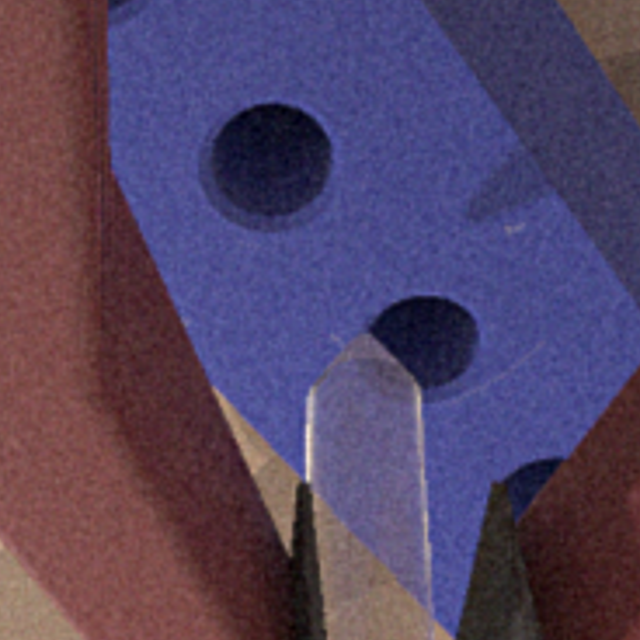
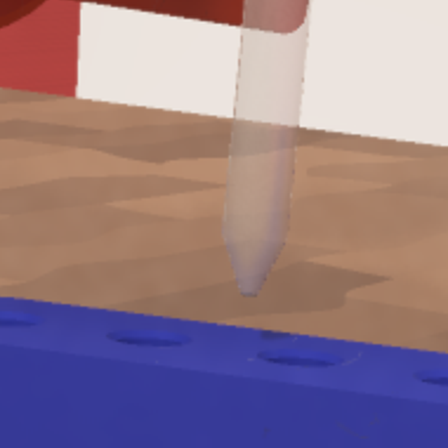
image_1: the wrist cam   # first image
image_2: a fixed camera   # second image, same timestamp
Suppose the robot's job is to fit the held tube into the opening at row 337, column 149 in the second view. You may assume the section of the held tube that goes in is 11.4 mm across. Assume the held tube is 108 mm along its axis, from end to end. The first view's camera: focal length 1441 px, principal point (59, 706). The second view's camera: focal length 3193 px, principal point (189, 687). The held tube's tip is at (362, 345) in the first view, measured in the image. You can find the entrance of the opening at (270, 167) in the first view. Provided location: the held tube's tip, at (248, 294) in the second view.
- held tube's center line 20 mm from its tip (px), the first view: (364, 464)
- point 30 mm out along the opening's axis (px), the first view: (245, 334)
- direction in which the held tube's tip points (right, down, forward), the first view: [0.13, -0.75, 0.65]
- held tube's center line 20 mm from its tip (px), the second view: (260, 179)
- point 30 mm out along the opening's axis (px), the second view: (158, 167)
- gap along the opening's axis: 9.9 mm
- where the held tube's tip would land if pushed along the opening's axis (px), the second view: (245, 351)
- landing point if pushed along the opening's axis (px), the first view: (365, 292)
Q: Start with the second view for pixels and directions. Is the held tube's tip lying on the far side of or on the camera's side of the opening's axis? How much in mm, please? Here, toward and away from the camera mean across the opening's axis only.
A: 7.5 mm to the camera's side
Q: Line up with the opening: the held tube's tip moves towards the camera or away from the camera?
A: away
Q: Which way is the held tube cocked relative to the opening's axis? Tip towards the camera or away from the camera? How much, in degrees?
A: 1 deg towards
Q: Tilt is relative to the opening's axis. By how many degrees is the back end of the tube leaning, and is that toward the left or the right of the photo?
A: 2°, toward the right.
